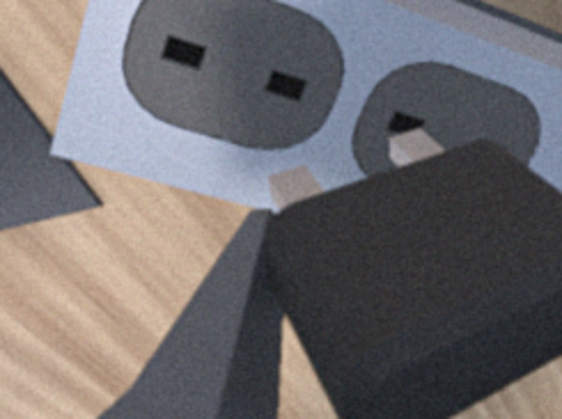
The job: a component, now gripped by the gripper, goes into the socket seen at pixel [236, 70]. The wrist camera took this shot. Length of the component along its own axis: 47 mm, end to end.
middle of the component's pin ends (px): [348, 159]
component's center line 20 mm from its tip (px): [402, 221]
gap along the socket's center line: 33.5 mm
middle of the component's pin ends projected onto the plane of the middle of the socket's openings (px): [344, 77]
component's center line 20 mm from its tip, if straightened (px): [351, 233]
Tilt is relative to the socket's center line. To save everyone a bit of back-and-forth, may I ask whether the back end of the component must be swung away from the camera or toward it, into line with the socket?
Away
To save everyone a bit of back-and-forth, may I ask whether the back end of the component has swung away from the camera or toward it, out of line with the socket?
Toward
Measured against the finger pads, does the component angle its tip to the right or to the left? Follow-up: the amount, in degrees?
31° left
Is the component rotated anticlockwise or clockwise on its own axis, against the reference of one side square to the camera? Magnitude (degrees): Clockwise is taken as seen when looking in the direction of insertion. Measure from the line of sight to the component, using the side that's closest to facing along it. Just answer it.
29° clockwise
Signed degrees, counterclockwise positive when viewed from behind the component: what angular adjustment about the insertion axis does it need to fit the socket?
-26
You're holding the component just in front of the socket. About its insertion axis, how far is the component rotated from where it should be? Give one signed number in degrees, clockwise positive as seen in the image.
-26°
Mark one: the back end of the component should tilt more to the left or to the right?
left
